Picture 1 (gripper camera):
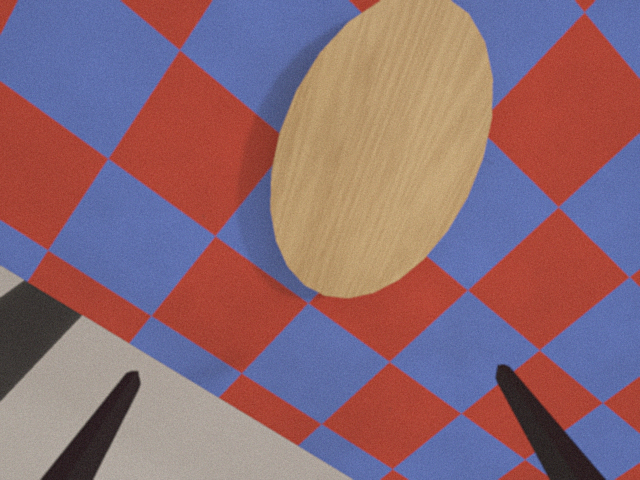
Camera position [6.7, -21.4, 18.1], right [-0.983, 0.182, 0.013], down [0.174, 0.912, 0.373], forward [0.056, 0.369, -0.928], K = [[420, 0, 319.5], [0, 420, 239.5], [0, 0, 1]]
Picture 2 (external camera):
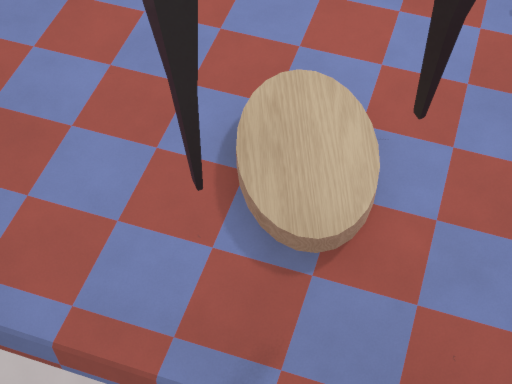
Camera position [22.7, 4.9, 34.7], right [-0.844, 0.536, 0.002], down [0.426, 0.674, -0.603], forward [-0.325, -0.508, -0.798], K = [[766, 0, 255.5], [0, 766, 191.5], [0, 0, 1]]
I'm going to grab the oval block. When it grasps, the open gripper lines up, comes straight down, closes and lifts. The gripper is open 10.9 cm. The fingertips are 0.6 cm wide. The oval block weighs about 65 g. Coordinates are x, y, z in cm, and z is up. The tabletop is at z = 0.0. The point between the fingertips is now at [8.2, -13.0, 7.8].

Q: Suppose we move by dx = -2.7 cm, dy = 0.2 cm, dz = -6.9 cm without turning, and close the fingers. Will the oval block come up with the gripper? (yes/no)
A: no

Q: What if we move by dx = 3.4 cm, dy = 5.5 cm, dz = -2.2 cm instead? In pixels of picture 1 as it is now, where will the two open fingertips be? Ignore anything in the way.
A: [125, 460] and [394, 455]

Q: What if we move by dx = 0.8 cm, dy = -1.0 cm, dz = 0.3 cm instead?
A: [97, 359] and [471, 353]

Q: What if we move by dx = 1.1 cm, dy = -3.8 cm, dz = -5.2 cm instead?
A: [129, 212] and [411, 208]
